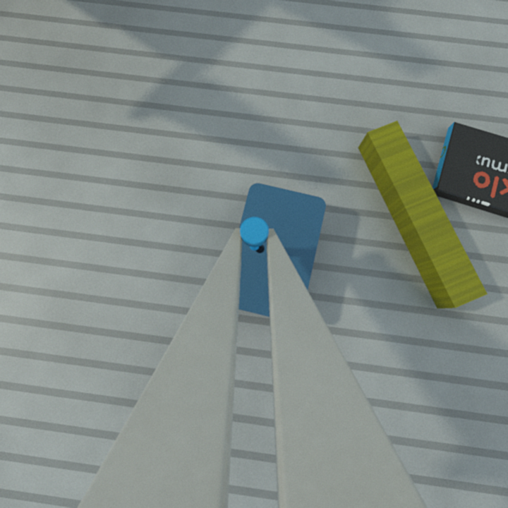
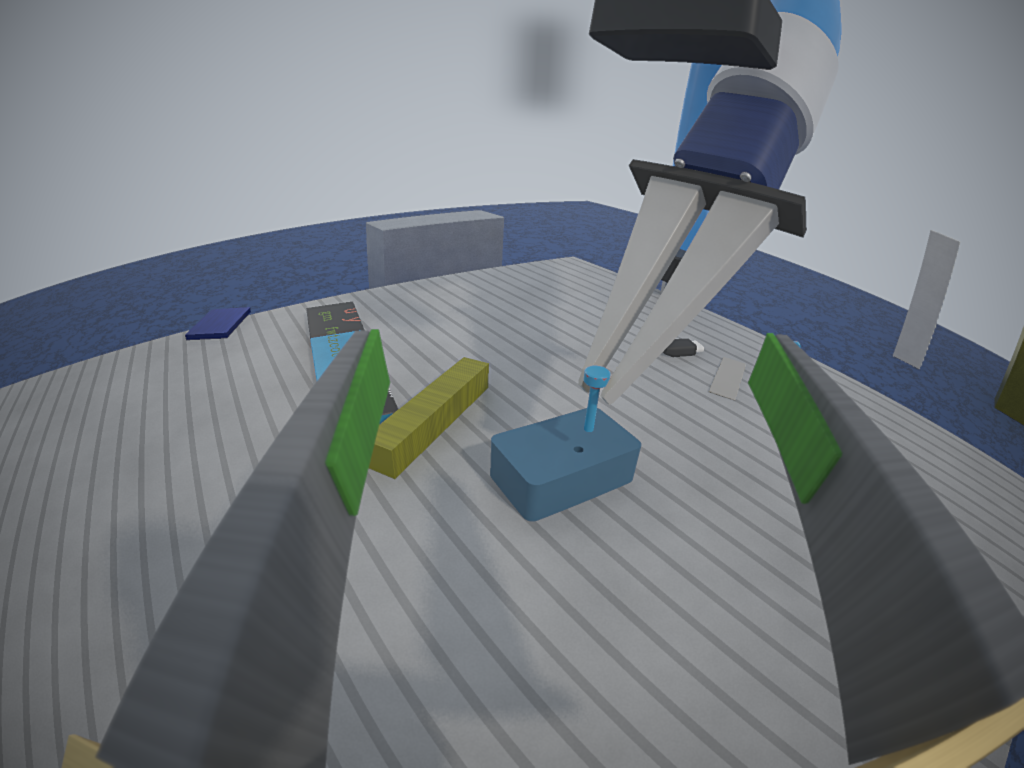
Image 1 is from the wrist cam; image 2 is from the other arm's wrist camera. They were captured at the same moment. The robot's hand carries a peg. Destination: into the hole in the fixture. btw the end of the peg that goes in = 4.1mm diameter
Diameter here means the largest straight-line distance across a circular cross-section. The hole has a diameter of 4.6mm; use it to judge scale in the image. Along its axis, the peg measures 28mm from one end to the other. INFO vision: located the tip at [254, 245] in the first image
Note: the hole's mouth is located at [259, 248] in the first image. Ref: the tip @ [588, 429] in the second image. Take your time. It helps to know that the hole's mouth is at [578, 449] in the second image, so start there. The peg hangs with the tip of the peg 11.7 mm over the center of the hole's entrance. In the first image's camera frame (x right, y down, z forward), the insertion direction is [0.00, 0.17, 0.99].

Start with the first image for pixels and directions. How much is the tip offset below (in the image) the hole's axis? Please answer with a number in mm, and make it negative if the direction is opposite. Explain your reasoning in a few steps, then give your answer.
Tip at [254, 245], hole at [259, 248]
Gap along the axis ≈ 11.7 mm
Pushed straight in, it lands at [254, 250]
Its miss has a component of 2.3 px down in the image
Scale that way ≈ 2.1 px/mm
Offset = 2.3 / 2.1 = 1.1 mm
Answer: 1.1

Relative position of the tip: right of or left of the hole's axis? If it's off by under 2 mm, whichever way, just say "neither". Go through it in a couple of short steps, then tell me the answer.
Tip at [254, 245], hole at [259, 248]
Gap along the axis ≈ 11.7 mm
Pushed straight in, it lands at [254, 250]
Its miss has a component of 5.6 px left
Scale that way ≈ 2.13 px/mm
Offset = 5.6 / 2.13 = 2.6 mm
Answer: Left
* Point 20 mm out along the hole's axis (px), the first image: [260, 239]
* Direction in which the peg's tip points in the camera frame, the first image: [0.00, 0.17, 0.99]
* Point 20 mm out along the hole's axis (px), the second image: [584, 411]
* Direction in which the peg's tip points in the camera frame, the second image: [-0.05, 0.87, 0.50]
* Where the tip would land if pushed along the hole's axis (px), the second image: [584, 451]

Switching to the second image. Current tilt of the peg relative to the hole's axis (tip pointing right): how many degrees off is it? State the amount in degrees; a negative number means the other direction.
0
